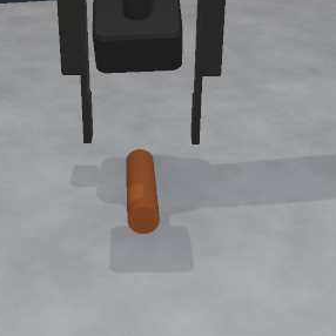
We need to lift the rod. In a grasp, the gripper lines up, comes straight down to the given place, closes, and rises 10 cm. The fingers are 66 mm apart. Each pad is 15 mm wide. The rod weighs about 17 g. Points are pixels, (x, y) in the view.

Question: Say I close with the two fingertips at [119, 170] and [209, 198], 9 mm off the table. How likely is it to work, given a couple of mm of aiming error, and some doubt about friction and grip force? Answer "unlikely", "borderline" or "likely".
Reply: borderline
